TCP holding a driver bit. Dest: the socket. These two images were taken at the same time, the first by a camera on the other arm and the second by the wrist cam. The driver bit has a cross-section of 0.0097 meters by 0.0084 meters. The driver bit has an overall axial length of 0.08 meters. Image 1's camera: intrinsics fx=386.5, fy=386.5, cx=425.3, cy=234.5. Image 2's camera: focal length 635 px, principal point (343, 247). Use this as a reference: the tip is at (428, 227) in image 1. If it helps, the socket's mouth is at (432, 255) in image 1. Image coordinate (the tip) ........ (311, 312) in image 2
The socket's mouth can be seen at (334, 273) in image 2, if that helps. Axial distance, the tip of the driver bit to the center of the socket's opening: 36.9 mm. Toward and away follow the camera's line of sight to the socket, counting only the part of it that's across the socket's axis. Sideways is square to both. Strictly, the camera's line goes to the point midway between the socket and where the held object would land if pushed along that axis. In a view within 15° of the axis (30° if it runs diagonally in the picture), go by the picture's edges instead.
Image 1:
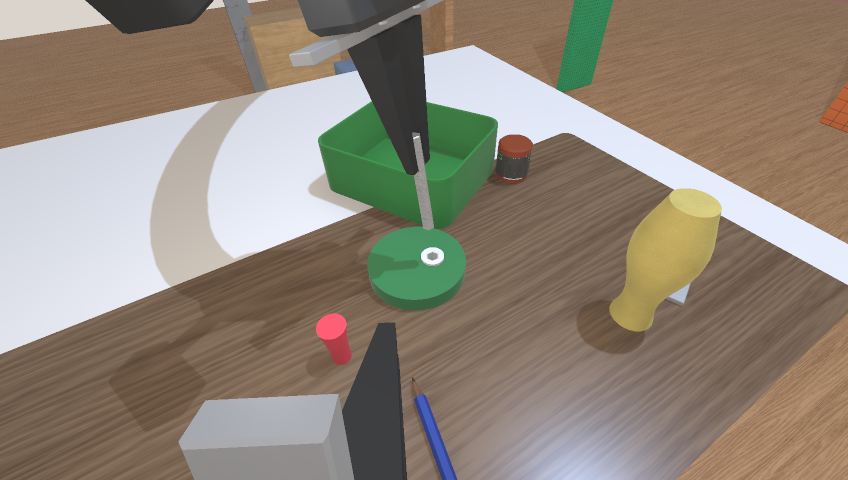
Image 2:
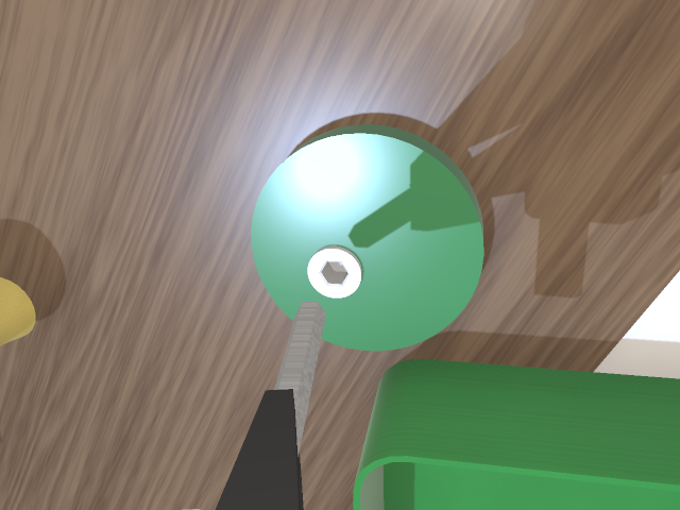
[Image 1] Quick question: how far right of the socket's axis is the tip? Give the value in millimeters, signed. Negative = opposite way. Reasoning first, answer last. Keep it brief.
Tip at (428, 227), socket at (432, 255)
Gap along the axis ≈ 36.9 mm
Pushed straight in, it lands at (429, 258)
Its miss has a component of 2.7 px left
Scale that way ≈ 1.15 px/mm
Offset = 2.7 / 1.15 = 2.3 mm
Answer: -2.3
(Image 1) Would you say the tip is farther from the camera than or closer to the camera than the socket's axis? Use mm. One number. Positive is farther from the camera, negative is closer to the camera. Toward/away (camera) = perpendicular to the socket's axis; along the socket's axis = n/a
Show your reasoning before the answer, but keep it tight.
Image 1: tip at (428, 227), socket at (432, 255)
Image 2: tip at (311, 312), socket at (334, 273)
Let g be the gap along the axis, d the offset away from image 1's camera, and s the offset to the right in image 1
s ≈ -2.3 mm
In image 1 it looks 23.1 mm out along the axis: 0.68 g + 0.73 d = 23.1
In image 2 it looks -1.2 mm across the axis (right is positive): 0.84 d - 0.54 s = -1.2
Solving: g = 37.1 mm, d = -2.9 mm
Answer: -2.9
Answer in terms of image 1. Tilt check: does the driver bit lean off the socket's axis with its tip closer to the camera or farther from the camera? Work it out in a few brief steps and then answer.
If it were straight, the driver bit would be seen about 47° from end-on
It's seen about 52° from end-on
Its tail end leans 52 - 47 = 5° farther from the camera, so its tip points closer to the camera
Answer: closer
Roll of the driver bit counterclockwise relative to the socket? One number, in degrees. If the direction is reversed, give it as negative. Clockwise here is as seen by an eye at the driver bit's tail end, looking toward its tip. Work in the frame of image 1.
1
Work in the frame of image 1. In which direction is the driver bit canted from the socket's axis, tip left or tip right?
right
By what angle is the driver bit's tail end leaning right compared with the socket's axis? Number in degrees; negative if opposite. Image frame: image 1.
-6
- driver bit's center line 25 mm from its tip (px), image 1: (424, 201)
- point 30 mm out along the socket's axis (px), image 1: (431, 230)
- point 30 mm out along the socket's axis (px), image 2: (315, 312)
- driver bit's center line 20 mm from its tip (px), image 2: (303, 346)
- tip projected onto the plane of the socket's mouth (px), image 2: (335, 264)
